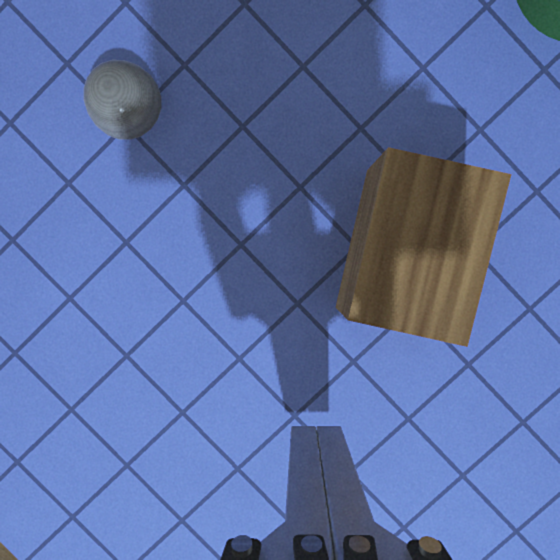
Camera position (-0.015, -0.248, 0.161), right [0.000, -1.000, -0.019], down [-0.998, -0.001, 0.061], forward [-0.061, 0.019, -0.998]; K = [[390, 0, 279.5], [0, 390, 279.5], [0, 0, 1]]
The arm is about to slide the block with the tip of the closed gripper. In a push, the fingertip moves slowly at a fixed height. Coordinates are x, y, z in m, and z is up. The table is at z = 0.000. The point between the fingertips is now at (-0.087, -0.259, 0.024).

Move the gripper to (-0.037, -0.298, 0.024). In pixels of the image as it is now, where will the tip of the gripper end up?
(428, 317)

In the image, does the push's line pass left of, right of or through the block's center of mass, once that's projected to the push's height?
Right of it

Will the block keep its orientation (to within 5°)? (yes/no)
no

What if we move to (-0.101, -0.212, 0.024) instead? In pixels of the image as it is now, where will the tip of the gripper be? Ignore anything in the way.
(187, 491)

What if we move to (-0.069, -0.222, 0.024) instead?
(213, 406)

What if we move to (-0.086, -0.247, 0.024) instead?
(283, 453)
